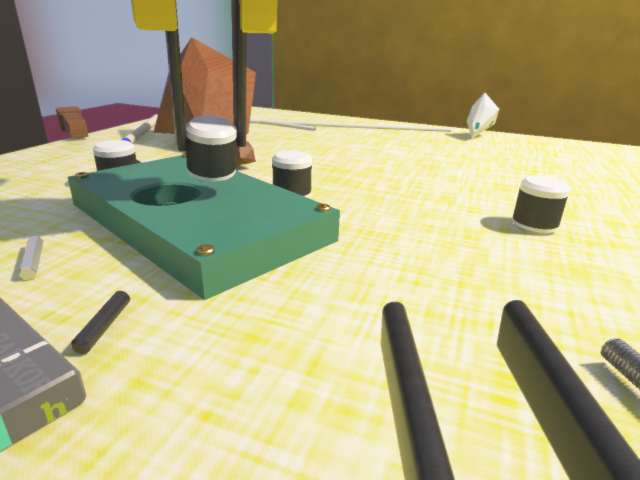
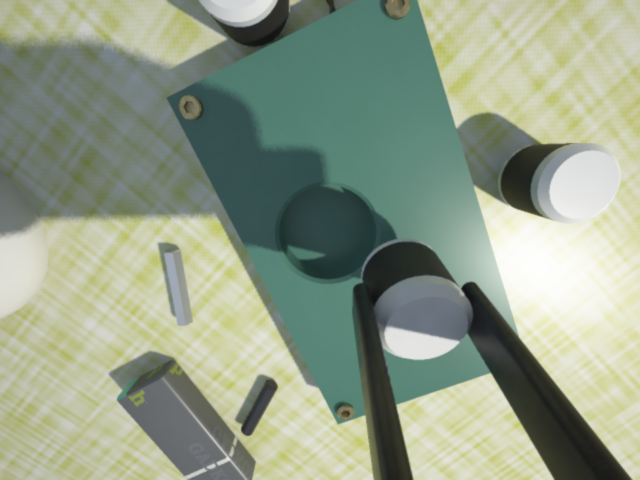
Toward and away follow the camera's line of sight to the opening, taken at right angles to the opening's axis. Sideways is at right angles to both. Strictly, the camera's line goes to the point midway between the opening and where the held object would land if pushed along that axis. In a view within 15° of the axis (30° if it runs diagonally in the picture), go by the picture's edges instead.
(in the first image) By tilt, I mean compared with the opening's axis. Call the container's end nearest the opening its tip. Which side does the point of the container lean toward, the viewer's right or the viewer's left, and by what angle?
The viewer's left, 3.1°
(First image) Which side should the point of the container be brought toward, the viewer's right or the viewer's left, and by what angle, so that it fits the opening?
The viewer's right, 3.1°
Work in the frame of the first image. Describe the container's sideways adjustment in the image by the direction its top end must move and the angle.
Left, 3.1°
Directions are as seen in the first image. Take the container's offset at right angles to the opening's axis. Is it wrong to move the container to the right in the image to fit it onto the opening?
Yes
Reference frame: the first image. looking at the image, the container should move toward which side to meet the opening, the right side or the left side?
the left side
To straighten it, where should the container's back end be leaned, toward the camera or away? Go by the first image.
It should be leaned away from the camera.
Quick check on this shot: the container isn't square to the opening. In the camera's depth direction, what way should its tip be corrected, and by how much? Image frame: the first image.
Toward the camera, 11.1°
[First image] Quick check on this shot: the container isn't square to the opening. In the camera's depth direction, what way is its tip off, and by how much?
Away from the camera, 11.1°
